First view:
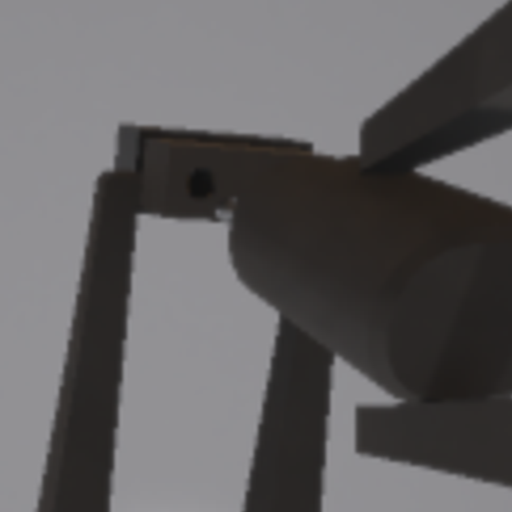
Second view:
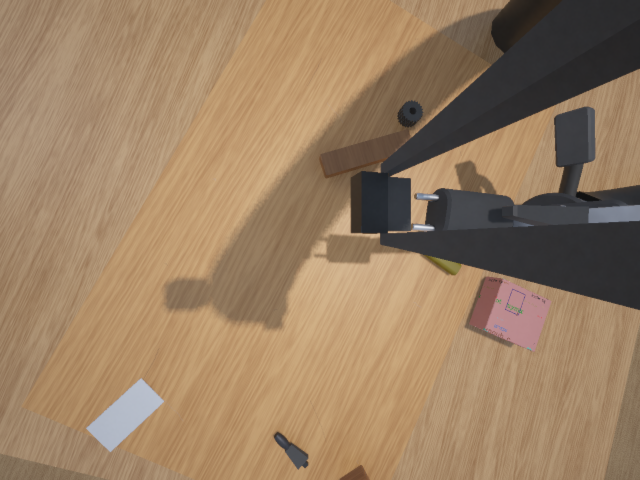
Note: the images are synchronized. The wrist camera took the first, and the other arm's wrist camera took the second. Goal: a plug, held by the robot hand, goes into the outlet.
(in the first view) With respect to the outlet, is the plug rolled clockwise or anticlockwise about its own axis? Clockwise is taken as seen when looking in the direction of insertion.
Anticlockwise
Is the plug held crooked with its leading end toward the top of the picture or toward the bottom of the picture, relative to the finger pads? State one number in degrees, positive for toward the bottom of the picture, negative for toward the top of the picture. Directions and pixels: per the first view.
-24
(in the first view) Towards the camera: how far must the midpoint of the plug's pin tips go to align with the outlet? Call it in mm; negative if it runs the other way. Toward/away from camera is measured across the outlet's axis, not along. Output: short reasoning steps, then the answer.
The first view: leading end at [278, 206], outlet at [252, 187]
The second view: leading end at [413, 211], outlet at [404, 206]
Let g be the gap along the axis, d the offset away from the first view's camera, and s the offset downward in the first view
s ≈ 1.6 mm
In the first view it looks 5.3 mm out along the axis: 0.36 g + 0.93 d - 0.01 s = 5.3
In the second view it looks 5.5 mm out along the axis: 0.83 g + 0.21 d + 0.52 s = 5.5
Solving: g = 4.6 mm, d = 3.9 mm
=> 3.9
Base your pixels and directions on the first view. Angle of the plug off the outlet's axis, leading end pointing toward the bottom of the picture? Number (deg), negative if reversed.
-4
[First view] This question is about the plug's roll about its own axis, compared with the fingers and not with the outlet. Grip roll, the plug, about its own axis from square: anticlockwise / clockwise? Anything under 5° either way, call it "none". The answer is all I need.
Anticlockwise
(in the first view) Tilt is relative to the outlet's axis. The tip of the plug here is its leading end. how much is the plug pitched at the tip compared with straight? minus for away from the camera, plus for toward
+5°
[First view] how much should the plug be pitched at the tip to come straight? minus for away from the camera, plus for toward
-5°
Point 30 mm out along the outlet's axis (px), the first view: [322, 210]
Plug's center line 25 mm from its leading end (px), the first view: [346, 242]
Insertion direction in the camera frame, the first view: [-0.22, -0.33, 0.92]
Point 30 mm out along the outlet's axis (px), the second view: [444, 207]
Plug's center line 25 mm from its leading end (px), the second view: [449, 214]
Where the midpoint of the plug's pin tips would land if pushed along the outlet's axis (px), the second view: [407, 211]
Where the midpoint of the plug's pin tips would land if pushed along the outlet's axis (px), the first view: [268, 203]
